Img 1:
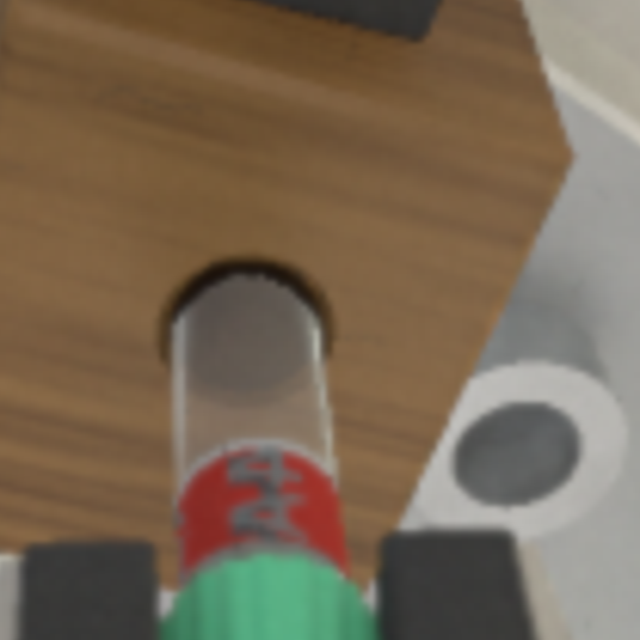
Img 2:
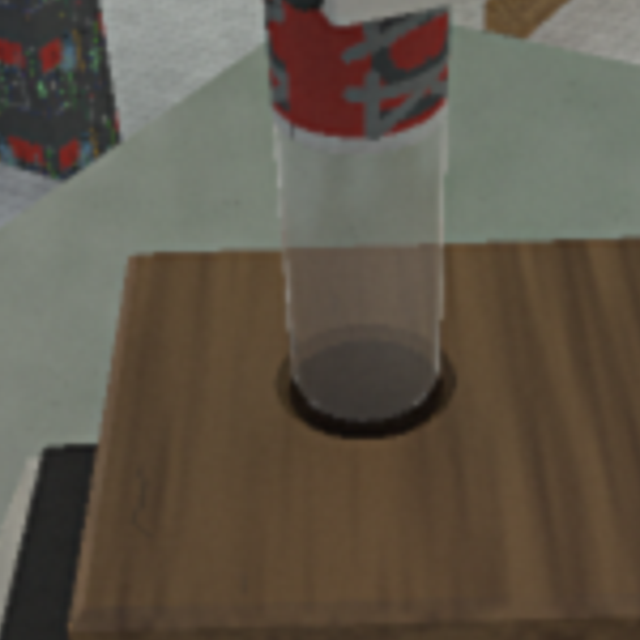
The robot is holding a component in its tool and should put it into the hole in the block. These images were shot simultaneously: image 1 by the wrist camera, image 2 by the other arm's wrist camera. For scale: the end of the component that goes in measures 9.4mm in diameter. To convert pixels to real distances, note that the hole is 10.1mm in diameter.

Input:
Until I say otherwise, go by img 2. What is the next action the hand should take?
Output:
It's lined up and straight, so slide it straight in.
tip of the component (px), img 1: (245,334)
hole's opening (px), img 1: (245,333)
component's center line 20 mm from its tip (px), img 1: (258,518)
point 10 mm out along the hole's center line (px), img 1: (251,419)
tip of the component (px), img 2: (365,377)
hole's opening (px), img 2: (365,379)
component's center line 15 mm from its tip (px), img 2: (360,169)
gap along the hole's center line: 0.01 cm
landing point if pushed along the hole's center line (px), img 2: (365,379)
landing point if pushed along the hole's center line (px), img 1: (245,333)
